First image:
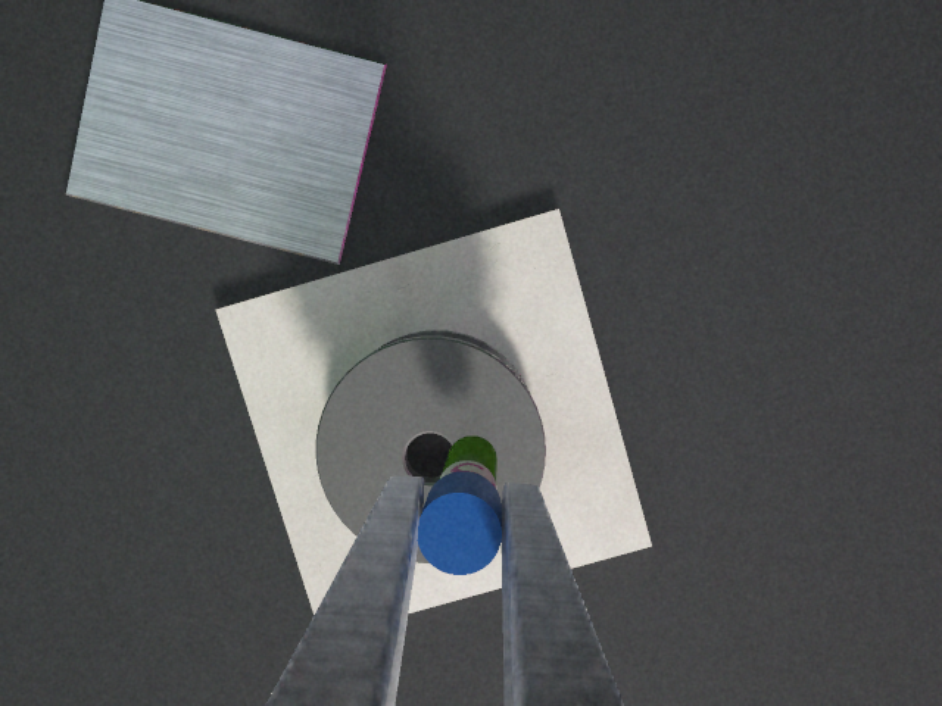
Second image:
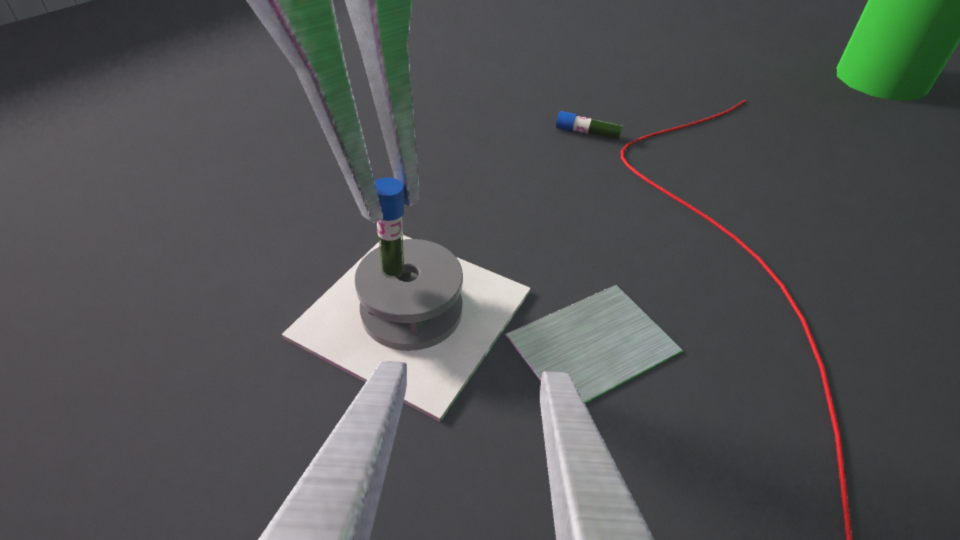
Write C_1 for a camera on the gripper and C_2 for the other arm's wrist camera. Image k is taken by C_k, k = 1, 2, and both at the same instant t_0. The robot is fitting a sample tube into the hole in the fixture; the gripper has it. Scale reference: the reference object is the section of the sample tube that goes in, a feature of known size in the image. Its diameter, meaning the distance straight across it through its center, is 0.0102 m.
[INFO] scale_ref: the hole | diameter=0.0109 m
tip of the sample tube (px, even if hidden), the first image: [472, 459]
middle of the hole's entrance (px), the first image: [430, 458]
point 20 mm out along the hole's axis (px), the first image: [423, 483]
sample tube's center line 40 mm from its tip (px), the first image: [461, 522]
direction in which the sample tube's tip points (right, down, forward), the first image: [0.04, -0.10, 0.99]
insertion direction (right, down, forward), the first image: [0.01, -0.10, 1.00]
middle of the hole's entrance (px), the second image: [407, 272]
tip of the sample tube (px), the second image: [392, 271]
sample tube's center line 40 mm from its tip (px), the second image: [388, 197]
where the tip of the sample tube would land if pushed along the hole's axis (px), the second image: [394, 284]
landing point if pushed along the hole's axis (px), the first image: [472, 449]
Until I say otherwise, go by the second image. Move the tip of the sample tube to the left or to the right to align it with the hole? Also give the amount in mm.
right, 6.4 mm
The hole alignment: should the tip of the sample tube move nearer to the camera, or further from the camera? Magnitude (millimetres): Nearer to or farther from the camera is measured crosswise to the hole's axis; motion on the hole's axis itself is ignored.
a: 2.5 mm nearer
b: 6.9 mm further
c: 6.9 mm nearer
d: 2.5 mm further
b
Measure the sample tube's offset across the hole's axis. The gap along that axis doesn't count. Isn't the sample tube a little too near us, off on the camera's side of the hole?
Yes
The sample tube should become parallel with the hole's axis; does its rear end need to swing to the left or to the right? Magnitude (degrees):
left, 2°
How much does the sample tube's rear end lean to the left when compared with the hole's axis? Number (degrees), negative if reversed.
-2
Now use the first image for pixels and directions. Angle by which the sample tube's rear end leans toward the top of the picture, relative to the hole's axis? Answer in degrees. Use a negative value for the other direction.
0
